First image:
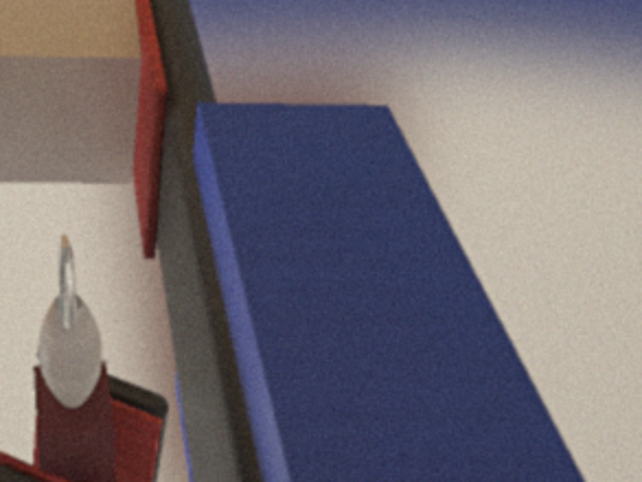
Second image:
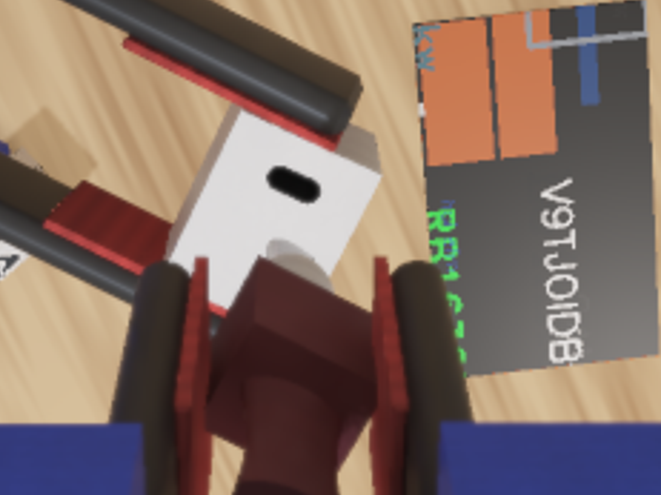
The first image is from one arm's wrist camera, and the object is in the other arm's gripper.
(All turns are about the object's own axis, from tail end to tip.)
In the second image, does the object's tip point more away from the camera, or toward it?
Away
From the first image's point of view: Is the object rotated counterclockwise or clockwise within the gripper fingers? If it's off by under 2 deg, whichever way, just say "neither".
Counterclockwise
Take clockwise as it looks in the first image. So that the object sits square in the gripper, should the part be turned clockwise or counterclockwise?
Clockwise
